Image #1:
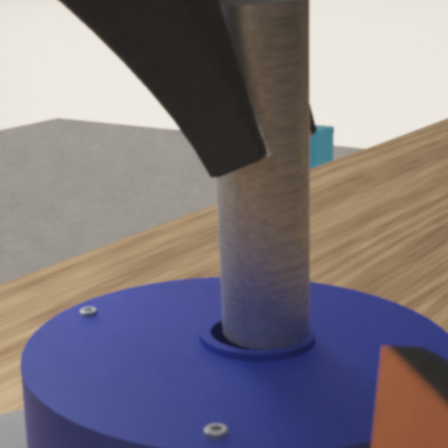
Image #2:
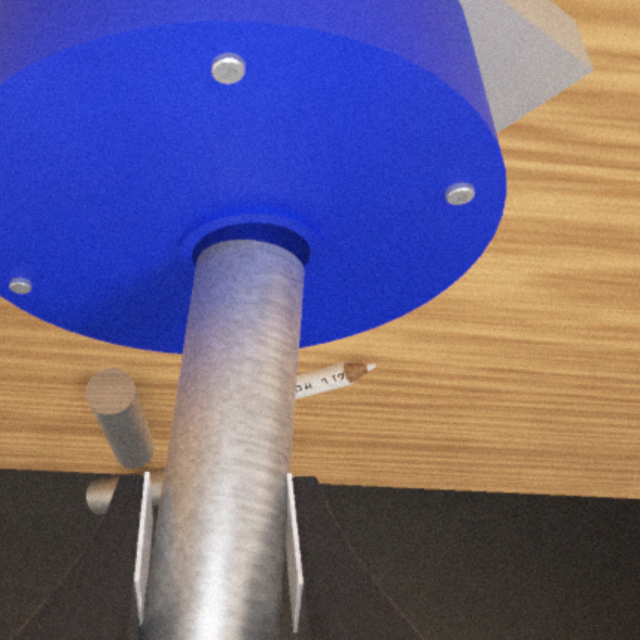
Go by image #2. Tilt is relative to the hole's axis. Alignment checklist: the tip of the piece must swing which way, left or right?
left

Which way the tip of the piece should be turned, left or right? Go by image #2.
It should be turned to the left.

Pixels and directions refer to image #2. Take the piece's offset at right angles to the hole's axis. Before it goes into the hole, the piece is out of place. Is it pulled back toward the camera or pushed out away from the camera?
Pushed out

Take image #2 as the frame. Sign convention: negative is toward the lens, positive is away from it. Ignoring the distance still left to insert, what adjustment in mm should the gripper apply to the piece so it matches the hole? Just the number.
-2.4

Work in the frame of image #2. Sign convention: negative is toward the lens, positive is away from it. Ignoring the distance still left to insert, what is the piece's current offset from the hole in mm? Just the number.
2.4
